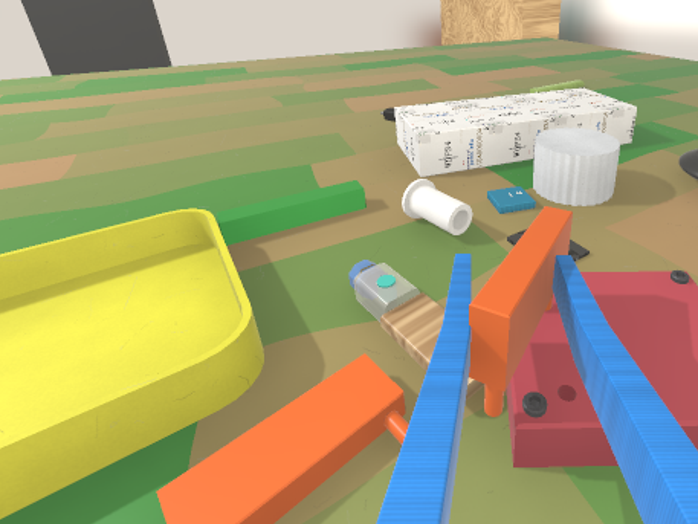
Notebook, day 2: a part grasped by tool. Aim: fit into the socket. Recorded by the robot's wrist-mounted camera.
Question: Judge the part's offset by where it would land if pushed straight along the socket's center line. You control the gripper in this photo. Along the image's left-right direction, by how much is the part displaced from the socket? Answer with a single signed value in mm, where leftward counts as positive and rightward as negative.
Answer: +8.3 mm
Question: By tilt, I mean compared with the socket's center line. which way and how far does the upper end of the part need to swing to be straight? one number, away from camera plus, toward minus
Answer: -4°
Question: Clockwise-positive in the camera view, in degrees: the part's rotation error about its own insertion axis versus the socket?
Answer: 26°
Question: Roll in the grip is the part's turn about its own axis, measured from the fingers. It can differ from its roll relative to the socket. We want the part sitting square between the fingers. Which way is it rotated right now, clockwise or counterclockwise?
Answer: Right now it's rotated clockwise, by 26°.
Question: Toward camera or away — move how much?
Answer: 11.2 mm away from the camera.
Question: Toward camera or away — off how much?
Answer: 11.2 mm toward the camera.
